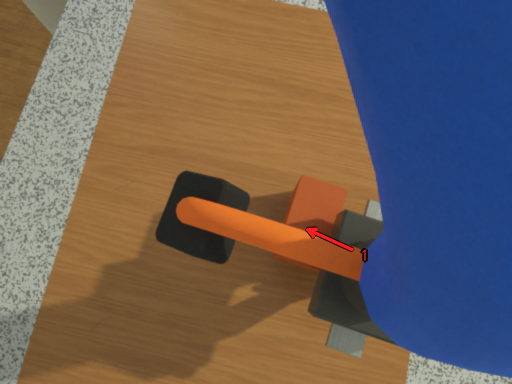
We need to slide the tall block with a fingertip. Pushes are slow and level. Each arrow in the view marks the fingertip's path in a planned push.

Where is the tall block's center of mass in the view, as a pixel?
[306, 226]
